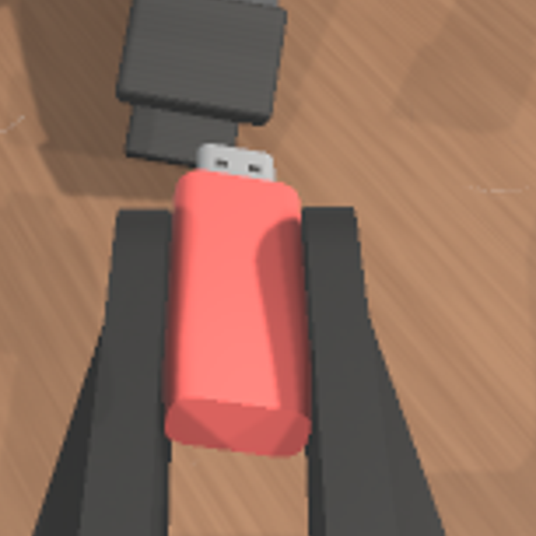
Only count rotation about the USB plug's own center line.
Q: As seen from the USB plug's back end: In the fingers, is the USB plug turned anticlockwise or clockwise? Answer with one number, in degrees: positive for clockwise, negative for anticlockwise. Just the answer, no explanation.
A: 12

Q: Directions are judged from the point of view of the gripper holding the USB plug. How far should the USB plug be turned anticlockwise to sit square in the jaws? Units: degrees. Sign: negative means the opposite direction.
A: 12
